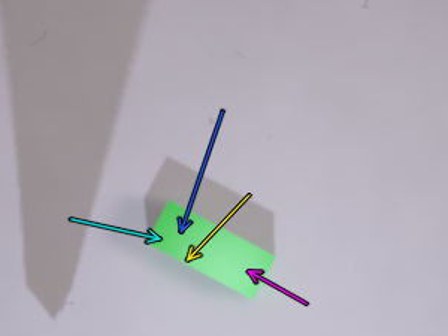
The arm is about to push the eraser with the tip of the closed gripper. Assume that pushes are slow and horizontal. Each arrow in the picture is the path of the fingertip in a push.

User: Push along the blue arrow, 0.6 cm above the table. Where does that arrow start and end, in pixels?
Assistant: From (222, 110) to (181, 231)

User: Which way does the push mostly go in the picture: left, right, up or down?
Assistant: down

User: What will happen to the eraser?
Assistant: It slides, and turns counterclockwise by about 25° (seen from above).
